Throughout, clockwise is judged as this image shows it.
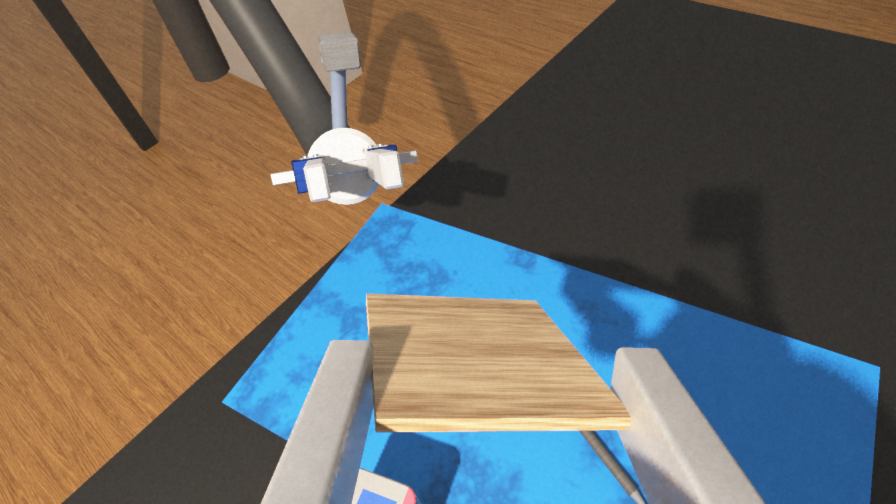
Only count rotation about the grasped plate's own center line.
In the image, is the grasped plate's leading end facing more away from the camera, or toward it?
Away

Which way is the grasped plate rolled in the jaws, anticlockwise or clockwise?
Clockwise
